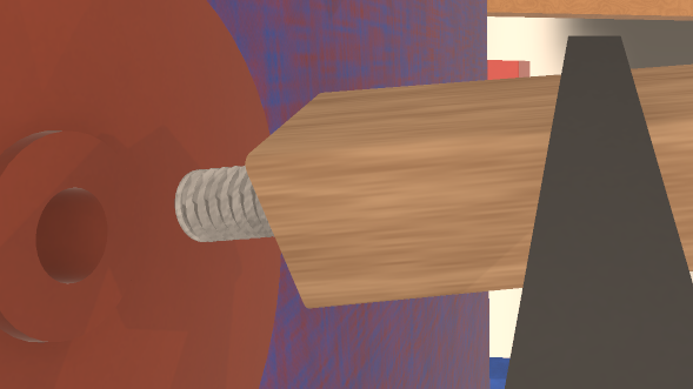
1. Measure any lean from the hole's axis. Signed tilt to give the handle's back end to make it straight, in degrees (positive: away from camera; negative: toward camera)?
+10°
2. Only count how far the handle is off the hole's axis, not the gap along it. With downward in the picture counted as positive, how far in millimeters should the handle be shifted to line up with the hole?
+3.8 mm
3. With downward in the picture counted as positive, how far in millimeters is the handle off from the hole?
-3.8 mm
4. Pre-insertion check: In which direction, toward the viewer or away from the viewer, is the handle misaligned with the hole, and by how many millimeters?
Away from the viewer, 10.2 mm
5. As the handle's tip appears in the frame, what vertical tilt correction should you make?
Tip tilted up
